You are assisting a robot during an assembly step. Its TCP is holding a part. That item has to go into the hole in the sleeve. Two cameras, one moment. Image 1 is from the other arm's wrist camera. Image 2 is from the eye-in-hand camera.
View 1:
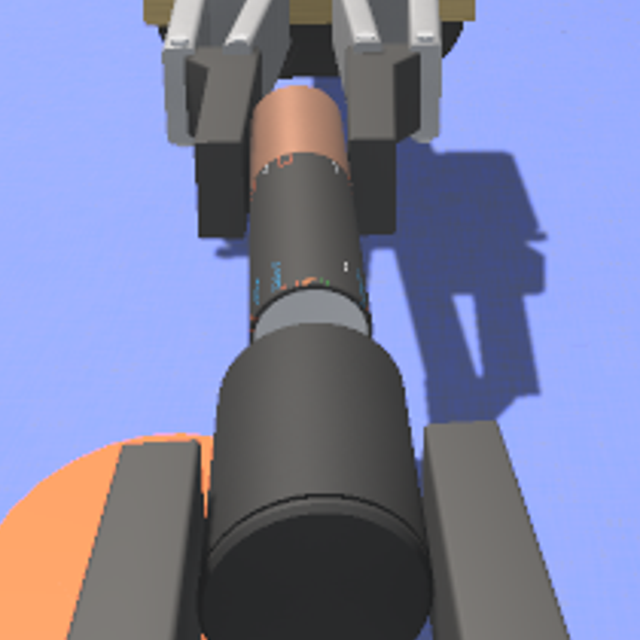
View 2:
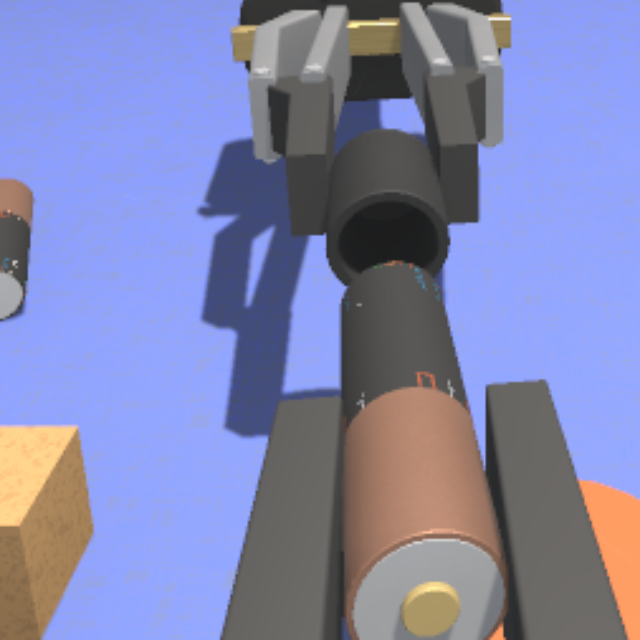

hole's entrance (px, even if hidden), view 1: [312, 401]
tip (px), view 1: [311, 336]
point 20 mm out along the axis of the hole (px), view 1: [310, 318]
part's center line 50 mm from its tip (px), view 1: [299, 172]
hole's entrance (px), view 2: [388, 246]
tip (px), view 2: [391, 308]
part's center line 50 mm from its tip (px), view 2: [414, 487]
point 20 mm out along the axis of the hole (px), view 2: [392, 299]
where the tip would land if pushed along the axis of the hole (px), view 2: [388, 256]
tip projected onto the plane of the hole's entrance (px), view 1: [313, 416]
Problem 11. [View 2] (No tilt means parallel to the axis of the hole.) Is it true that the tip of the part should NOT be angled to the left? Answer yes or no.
yes
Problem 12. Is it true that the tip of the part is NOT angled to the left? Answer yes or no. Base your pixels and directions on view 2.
no
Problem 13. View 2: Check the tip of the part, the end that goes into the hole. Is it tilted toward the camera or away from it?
Away from it
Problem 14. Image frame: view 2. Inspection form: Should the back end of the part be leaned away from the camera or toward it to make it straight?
The back end should be leaned 5° away from the camera.
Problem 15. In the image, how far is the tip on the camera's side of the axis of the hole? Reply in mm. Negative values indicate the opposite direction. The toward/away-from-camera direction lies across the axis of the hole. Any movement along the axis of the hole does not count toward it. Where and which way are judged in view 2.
-3
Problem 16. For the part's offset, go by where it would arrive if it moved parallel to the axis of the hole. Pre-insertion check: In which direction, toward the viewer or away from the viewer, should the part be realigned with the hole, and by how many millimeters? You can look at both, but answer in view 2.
Toward the viewer, 3 mm
